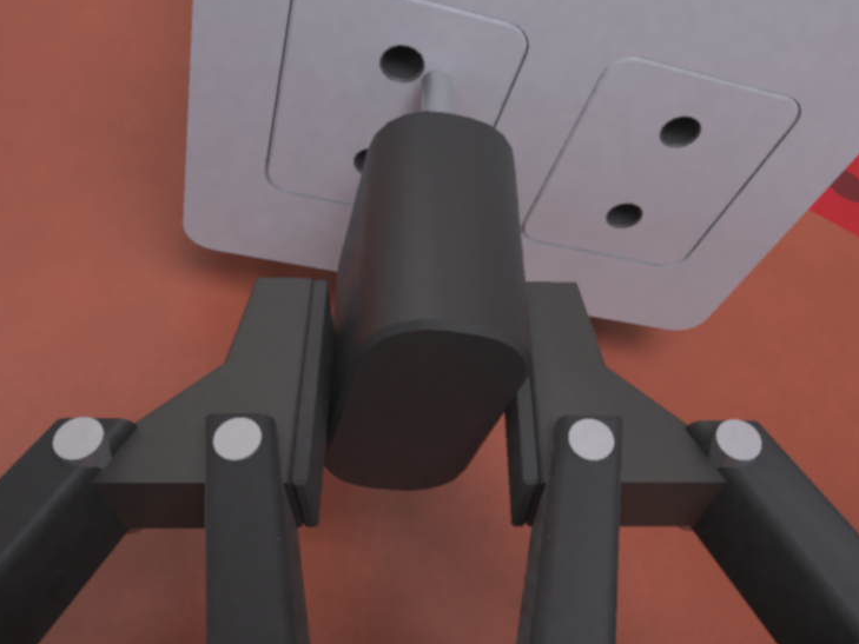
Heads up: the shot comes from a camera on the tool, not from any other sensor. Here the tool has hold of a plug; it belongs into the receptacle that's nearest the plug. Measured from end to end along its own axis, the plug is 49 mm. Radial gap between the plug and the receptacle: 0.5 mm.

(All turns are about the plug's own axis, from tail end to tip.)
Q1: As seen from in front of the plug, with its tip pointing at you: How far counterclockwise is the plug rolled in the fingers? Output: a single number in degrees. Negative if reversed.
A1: +13.2

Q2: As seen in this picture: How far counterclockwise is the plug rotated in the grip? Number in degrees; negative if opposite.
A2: -13.2

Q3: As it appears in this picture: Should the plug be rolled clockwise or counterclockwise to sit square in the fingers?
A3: Counterclockwise

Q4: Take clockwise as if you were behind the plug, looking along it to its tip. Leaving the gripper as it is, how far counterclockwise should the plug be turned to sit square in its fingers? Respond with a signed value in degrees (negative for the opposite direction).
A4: +13.2
